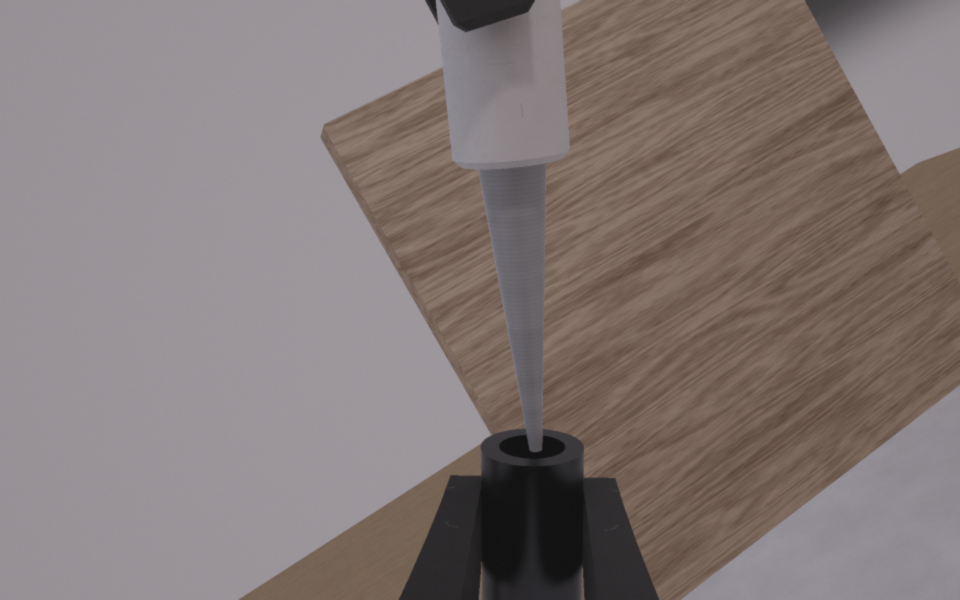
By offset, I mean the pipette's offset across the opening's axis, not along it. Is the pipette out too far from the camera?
No

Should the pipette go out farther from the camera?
Yes

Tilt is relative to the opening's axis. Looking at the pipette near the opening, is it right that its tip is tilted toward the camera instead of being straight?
No

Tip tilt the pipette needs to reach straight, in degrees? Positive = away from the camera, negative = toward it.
-5°

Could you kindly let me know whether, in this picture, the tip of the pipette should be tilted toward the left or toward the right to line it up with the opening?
The tip should be tilted toward the left.

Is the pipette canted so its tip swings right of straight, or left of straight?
Right

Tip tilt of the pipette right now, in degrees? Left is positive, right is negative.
-5°
